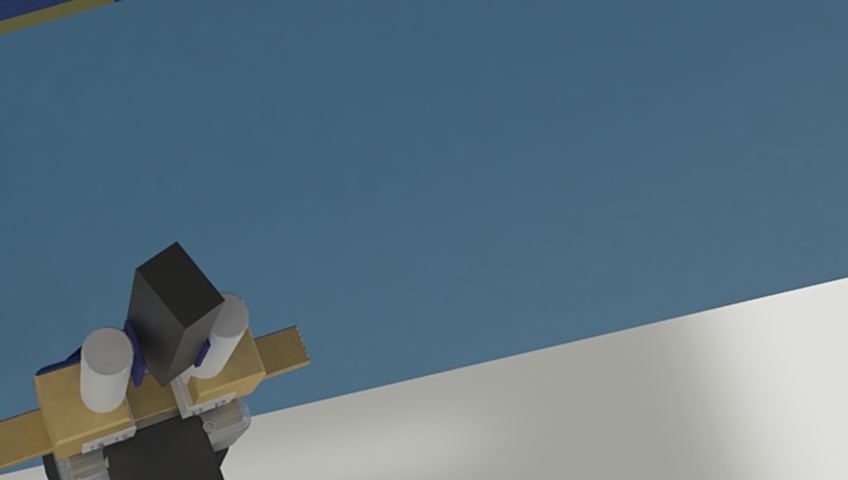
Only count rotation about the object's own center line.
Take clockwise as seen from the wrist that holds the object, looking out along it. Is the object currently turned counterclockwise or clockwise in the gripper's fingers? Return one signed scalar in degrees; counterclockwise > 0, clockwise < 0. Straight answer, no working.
-19
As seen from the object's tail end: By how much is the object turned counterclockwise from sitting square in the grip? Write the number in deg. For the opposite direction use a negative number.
-19
